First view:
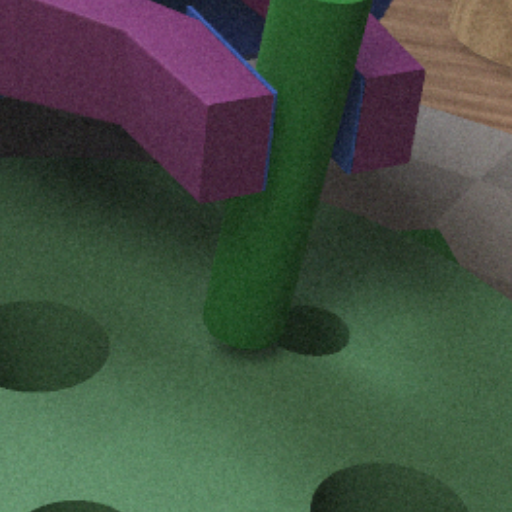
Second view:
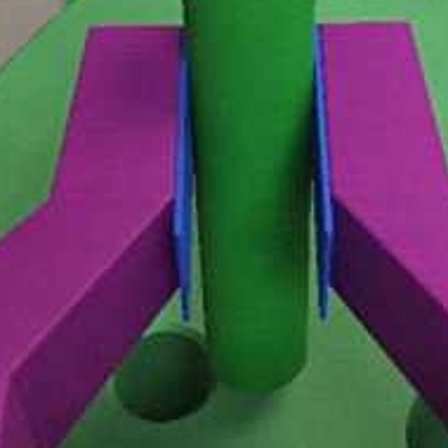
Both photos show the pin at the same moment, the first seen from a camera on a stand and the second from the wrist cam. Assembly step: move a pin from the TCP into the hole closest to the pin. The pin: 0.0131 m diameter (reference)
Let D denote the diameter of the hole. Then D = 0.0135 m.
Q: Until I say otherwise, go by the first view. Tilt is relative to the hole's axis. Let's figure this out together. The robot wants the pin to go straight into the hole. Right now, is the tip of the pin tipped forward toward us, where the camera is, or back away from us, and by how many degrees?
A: Back away from us, 7 degrees.
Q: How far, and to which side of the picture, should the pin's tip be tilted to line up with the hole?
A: 5° to the right
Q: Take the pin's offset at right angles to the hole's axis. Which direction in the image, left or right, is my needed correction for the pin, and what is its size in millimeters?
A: Right, 10.5 mm
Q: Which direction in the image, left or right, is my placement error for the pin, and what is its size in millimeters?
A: Left, 10.5 mm
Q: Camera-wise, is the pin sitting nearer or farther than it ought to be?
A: nearer
